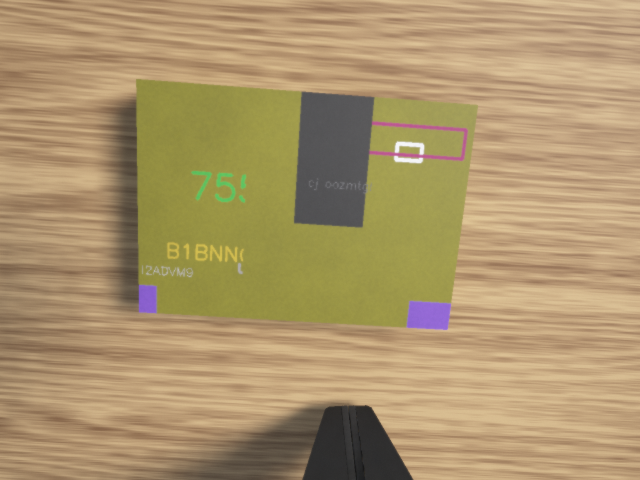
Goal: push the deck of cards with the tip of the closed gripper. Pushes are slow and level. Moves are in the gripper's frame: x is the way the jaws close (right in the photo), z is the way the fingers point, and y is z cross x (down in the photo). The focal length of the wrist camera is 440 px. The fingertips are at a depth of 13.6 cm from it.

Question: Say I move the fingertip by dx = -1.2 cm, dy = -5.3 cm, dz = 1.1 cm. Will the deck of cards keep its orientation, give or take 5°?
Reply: Yes
